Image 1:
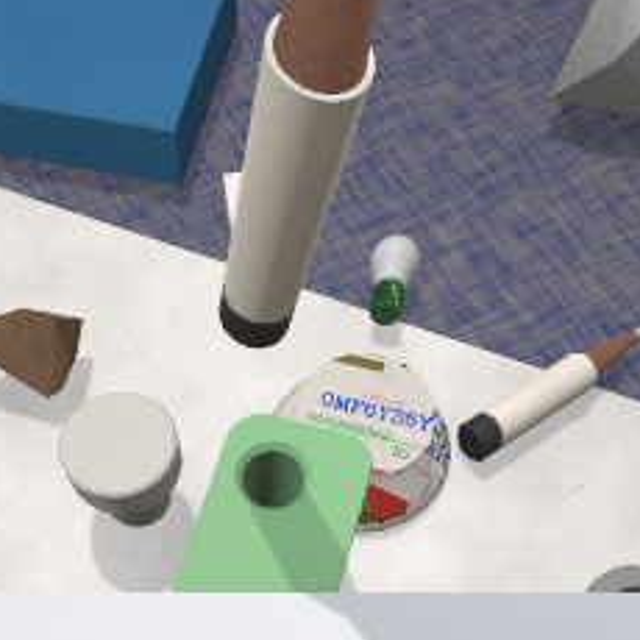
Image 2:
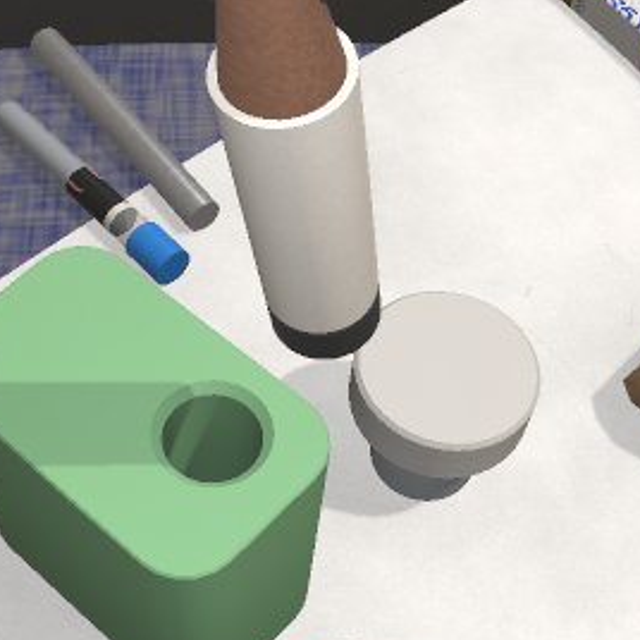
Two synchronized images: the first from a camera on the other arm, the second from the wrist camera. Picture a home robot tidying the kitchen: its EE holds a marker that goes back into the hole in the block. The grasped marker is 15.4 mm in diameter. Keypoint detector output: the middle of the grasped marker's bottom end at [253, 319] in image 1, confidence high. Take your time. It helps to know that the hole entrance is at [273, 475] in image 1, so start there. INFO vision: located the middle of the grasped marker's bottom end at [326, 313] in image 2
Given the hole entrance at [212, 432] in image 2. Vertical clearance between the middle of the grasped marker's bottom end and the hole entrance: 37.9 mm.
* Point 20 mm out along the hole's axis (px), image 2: [210, 366]
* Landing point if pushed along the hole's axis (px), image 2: [309, 447]
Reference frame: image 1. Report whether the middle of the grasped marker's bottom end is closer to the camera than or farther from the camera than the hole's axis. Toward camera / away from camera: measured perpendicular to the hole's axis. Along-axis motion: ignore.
Farther
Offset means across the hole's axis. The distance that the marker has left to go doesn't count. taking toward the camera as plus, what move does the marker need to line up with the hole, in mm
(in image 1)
+15.7 mm
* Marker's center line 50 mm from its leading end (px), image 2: [285, 87]
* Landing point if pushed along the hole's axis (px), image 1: [255, 424]
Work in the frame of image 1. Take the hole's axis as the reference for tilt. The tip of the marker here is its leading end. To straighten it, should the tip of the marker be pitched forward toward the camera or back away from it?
The tip should be pitched forward toward the camera.
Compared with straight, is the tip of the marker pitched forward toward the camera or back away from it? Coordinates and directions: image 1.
The tip is pitched back away from the camera.
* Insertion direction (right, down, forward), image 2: [0.01, 0.42, 0.91]
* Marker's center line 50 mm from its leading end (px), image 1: [314, 76]
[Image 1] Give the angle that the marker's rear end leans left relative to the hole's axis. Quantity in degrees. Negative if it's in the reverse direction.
-11
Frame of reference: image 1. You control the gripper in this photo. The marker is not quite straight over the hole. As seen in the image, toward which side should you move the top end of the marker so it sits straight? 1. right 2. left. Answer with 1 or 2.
2
